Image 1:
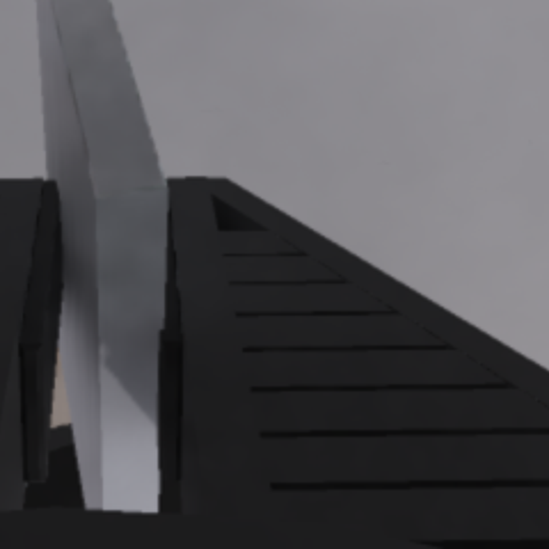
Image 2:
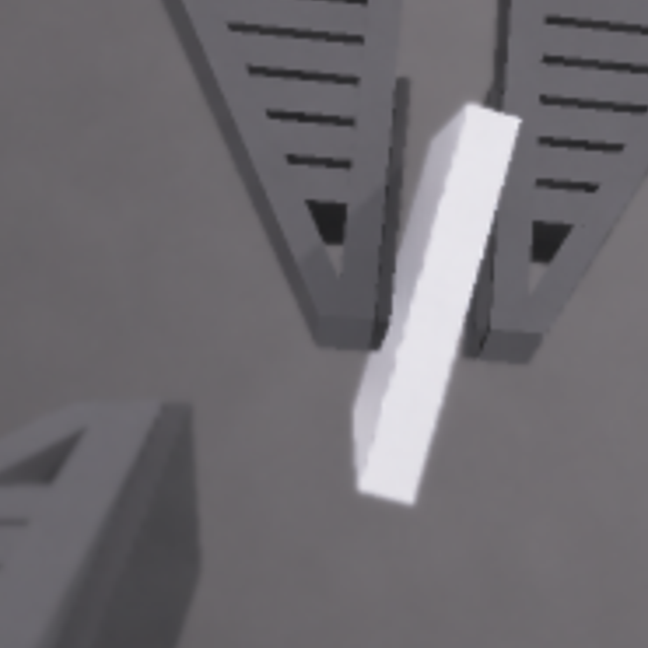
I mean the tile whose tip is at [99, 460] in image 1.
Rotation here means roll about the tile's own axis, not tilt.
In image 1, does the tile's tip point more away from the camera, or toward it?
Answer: Away
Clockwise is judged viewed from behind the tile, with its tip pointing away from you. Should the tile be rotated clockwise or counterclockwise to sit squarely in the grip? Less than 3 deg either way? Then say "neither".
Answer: Clockwise
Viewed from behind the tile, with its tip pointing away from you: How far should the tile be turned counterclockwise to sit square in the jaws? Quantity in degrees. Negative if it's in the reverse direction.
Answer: -11
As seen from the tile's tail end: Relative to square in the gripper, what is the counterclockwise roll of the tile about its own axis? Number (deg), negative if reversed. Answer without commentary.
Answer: 11
